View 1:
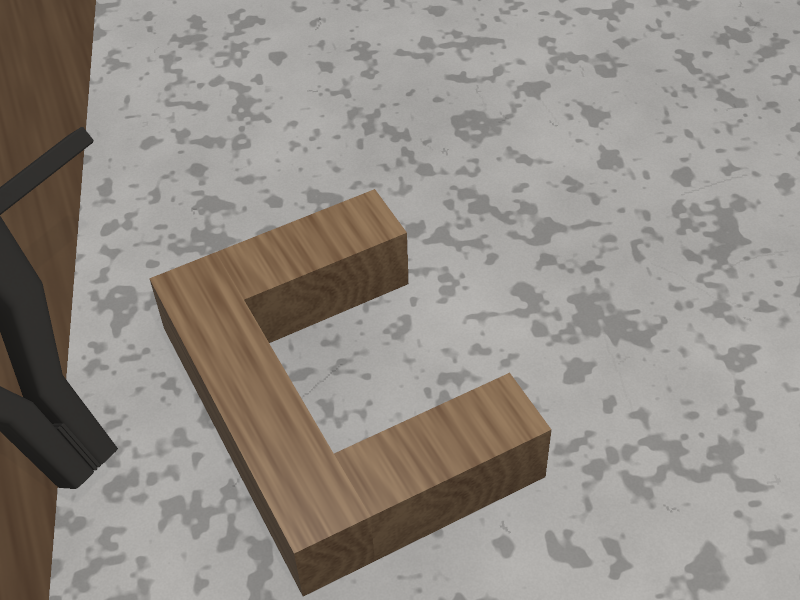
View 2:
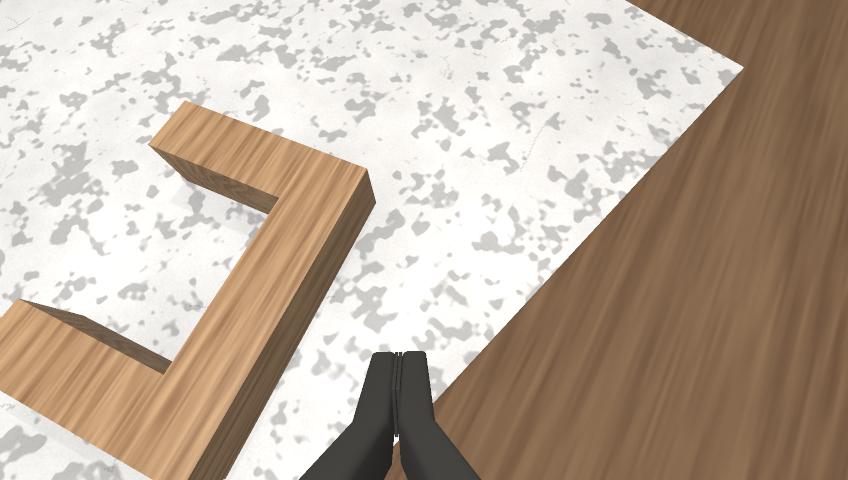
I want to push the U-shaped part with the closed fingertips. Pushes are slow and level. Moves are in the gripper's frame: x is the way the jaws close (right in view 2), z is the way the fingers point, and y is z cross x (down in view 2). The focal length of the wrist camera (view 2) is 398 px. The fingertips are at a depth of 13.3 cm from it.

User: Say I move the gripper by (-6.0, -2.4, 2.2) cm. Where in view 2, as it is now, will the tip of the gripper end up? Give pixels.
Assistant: (236, 286)

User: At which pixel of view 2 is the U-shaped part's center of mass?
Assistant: (222, 279)

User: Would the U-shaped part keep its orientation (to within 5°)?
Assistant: Yes.
